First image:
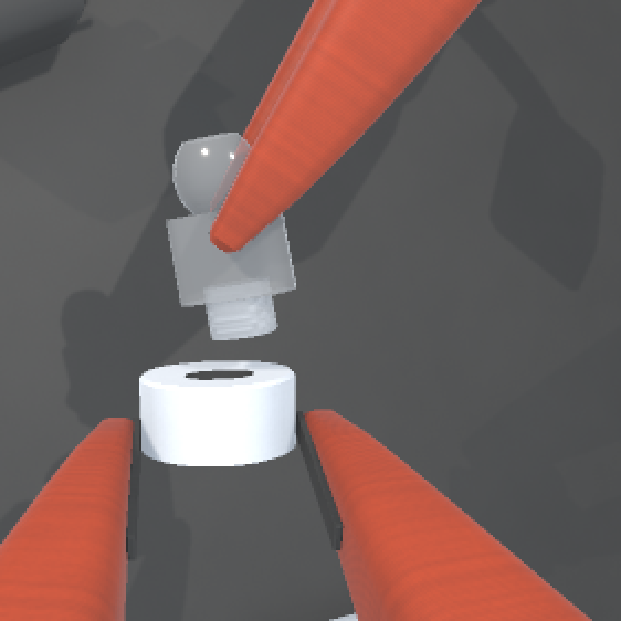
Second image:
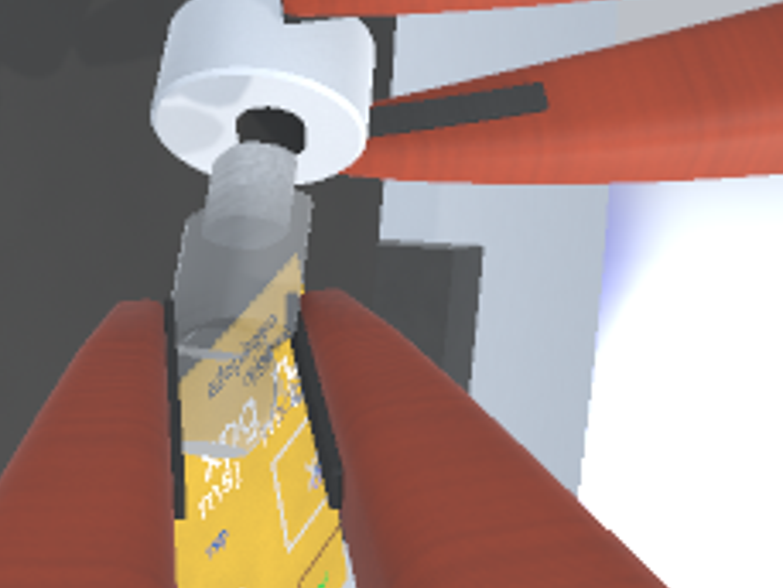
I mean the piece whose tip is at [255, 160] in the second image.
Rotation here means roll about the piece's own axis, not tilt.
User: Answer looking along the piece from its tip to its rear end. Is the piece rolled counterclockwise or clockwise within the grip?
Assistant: counterclockwise
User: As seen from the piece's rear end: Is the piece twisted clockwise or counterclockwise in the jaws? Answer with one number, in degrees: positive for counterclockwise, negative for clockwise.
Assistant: -23
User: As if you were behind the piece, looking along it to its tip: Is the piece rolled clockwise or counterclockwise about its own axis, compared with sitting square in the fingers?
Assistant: clockwise
